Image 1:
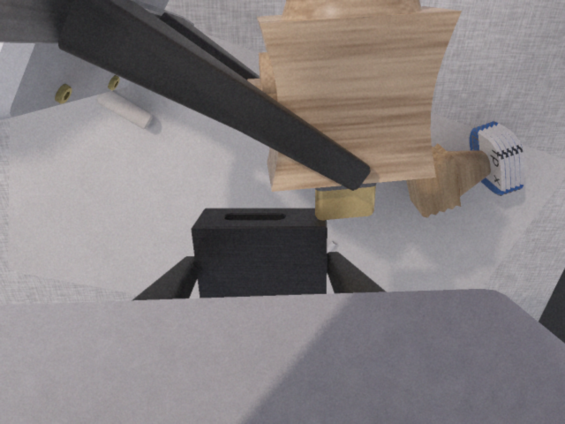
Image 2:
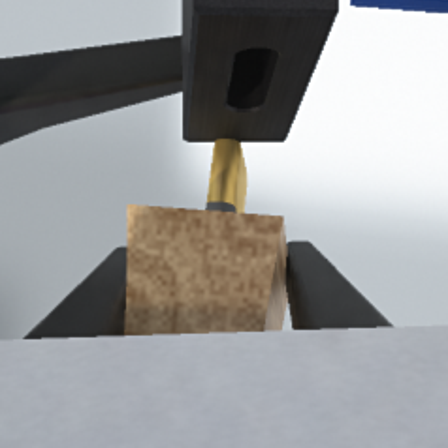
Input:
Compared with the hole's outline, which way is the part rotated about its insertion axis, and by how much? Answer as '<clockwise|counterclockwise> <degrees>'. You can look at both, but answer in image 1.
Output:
counterclockwise 9
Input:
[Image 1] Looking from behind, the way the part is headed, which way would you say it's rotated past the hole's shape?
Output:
Counterclockwise.
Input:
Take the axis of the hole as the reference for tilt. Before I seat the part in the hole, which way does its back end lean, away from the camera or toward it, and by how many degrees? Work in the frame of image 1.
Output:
Toward the camera, by 8 degrees.
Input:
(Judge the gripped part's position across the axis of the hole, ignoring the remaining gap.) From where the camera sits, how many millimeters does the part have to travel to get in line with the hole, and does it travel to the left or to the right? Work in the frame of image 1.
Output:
30.6 mm, to the left
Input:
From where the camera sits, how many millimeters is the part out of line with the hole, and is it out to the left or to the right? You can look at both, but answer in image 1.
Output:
30.6 mm, to the right
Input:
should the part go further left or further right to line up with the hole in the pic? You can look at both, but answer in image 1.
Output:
further left
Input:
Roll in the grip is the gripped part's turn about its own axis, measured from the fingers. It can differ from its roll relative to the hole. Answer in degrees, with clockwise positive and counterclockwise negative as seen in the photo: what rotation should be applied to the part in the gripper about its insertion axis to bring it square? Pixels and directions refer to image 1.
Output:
+4°
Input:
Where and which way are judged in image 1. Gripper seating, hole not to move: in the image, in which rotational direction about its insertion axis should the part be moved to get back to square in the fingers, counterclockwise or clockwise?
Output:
Clockwise
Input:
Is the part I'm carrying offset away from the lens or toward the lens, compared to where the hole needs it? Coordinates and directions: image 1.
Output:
It's offset toward the lens.
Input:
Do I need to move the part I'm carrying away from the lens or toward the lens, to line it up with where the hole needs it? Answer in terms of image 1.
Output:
I need to move it away from the lens.
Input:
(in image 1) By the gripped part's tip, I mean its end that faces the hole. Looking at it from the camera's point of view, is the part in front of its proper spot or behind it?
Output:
front
